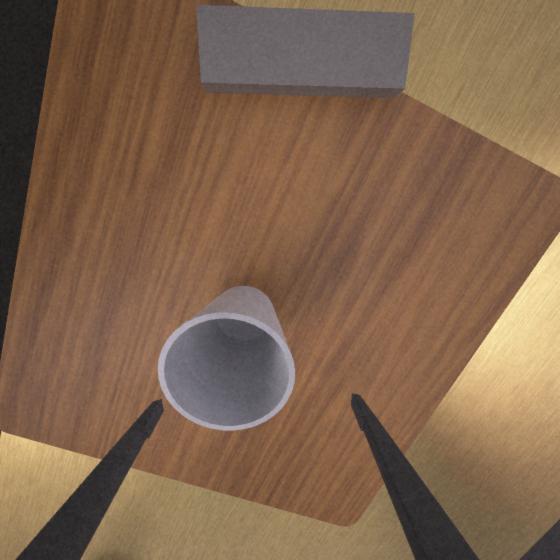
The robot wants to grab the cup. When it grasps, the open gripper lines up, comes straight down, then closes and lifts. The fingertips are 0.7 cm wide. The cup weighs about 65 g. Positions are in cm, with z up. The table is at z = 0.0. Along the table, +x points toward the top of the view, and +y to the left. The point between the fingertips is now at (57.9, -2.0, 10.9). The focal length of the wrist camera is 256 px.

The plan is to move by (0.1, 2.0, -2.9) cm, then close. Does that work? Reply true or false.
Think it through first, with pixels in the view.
Open fingertips: (148, 369) and (304, 364)
Their height above the table: 8.0 cm
Way in: clear.
The fingers overlap it by 0.9 cm from their tips.
Width at the pads: 7.7 cm
Once gripped, the pads press on it head-on.
Weight: about 65 g
Center of mass: (237, 336), 0.5 cm horizontally from the middle of where it's gripped
The pads can hold that.
Answer: true
